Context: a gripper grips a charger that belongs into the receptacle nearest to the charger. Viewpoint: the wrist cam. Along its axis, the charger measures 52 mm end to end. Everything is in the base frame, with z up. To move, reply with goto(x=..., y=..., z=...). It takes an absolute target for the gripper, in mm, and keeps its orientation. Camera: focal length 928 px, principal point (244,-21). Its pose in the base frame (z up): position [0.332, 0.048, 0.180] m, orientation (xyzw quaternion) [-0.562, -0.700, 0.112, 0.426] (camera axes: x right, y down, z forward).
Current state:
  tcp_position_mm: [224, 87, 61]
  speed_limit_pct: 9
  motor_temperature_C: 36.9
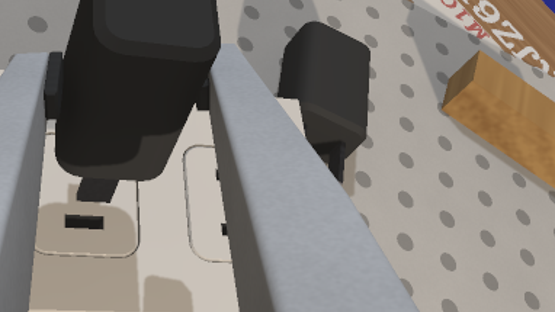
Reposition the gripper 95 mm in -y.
goto(x=224, y=-8, z=61)

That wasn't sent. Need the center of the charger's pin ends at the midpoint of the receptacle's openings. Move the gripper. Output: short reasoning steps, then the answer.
Now at [224, 87, 61]
Move by [0, 2, -9]
x: 224 + 0 = 224
y: 87 + 2 = 89
z: 61 - 9 = 52
Answer: goto(x=224, y=89, z=52)
